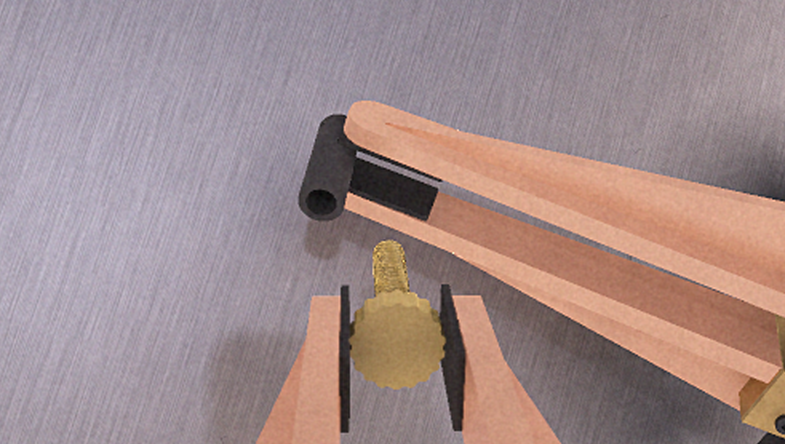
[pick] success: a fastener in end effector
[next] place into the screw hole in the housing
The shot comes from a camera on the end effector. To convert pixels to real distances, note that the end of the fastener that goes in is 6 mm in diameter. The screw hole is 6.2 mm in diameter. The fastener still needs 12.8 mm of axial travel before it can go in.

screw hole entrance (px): x=321, y=202
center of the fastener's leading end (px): x=388, y=254
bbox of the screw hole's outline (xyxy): [305, 189, 336, 215]
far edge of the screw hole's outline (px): x=319, y=214
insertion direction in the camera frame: [0.10, -0.64, 0.77]
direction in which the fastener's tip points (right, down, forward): [-0.04, -0.38, 0.92]
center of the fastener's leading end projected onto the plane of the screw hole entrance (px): x=394, y=213
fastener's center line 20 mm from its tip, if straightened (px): x=377, y=328

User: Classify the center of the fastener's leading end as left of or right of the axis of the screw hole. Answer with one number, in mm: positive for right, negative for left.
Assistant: +15

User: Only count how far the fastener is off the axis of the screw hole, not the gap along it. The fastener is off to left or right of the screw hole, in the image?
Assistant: Right

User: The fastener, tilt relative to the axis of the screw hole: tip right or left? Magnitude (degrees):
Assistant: left, 4.0°

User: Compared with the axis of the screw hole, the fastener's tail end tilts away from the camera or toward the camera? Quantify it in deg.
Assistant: toward, 18.2°
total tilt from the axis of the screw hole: 18.7°
